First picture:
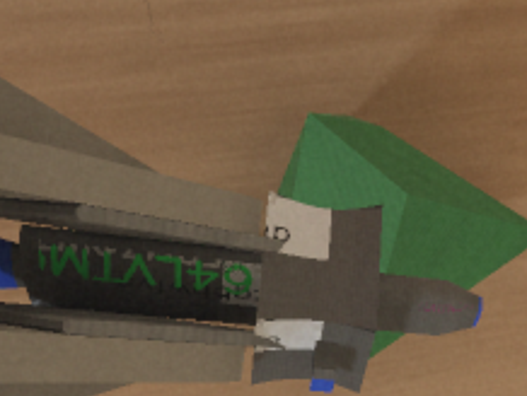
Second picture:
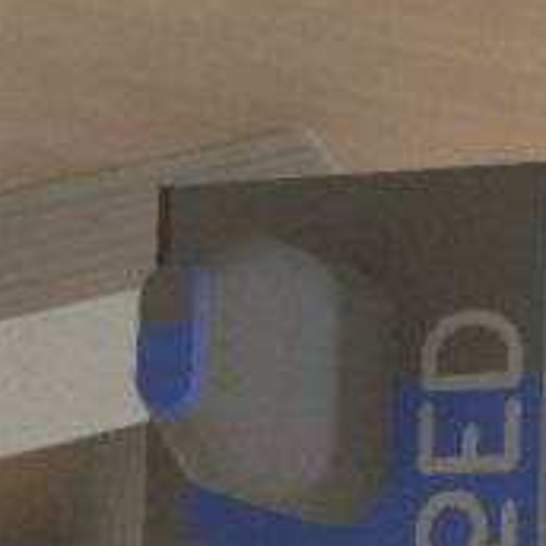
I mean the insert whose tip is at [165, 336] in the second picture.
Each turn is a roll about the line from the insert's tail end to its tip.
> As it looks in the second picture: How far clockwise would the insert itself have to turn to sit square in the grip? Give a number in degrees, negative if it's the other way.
-29

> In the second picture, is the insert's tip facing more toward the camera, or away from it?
Toward

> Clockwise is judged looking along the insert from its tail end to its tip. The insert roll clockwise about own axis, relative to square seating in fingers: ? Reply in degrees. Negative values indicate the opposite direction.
-29

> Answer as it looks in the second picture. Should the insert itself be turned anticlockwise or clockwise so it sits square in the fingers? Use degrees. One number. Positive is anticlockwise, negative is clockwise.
29

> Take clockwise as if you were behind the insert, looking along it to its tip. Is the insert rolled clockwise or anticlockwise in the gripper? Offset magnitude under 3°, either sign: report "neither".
Anticlockwise
